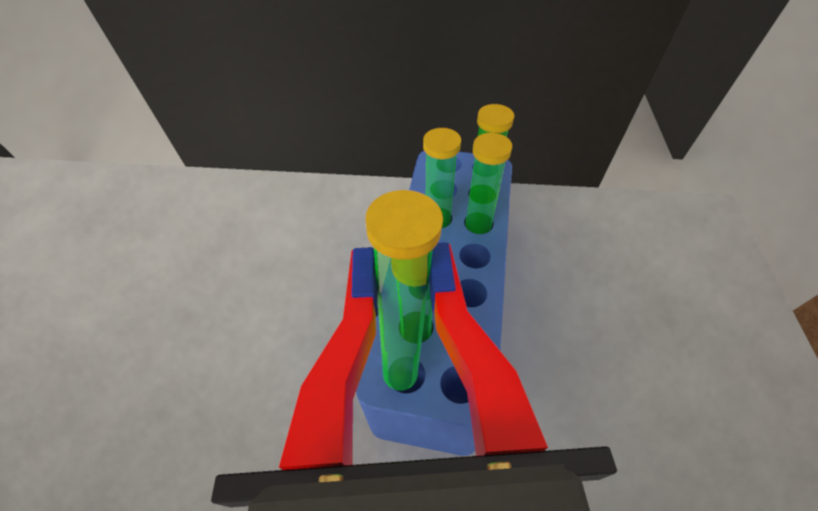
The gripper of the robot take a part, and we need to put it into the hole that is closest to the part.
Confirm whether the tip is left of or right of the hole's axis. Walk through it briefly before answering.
Tip at [400, 373], hole at [406, 374]
Gap along the axis ≈ 9.2 mm
Pushed straight in, it lands at [400, 380]
Its miss has a component of 6.2 px left
Scale that way ≈ 1.85 px/mm
Offset = 6.2 / 1.85 = 3.4 mm
Answer: Left
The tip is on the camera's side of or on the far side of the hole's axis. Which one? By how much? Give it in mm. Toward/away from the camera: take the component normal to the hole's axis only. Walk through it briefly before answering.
Tip at [400, 373], hole at [406, 374]
Gap along the axis ≈ 9.2 mm
Pushed straight in, it lands at [400, 380]
Its miss has a component of 4.8 px towards the camera
Scale that way ≈ 1.81 px/mm
Offset = 4.8 / 1.81 = 2.7 mm
Answer: Camera's side, 2.7 mm
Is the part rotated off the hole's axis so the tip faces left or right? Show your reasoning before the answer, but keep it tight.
Tip at [400, 373]
50 mm back along its center line: [401, 331]
If it were straight, that would be at [395, 331]
The difference has a component of 5.8 px right
At about 2.37 px/mm, that's 5.8 / 2.37 = 2.4 mm
Its upper end leans asin(2.4 / 50) = 3° that way, so its tip points left
Answer: Left
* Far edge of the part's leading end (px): [398, 359]
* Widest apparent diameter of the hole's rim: 38 px
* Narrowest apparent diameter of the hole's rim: 37 px
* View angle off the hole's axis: 20 degrees
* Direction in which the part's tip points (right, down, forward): [-0.03, 0.60, 0.80]
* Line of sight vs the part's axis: 20 degrees
